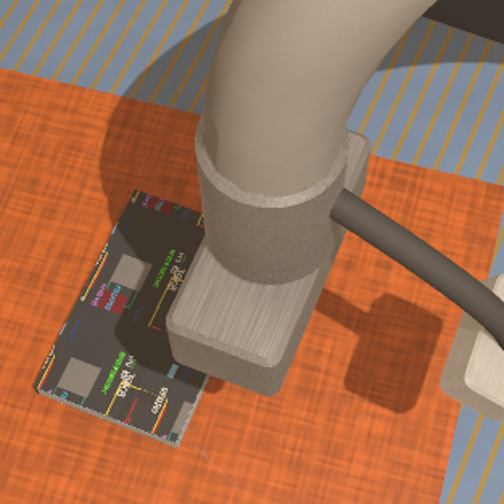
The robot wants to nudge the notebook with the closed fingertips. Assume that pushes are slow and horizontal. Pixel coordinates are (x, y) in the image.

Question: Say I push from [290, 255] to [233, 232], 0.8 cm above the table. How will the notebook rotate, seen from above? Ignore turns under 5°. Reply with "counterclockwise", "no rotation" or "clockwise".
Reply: counterclockwise

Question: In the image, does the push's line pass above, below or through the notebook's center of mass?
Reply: Above it

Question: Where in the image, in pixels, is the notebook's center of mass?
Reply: [155, 313]

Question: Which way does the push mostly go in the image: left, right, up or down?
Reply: left
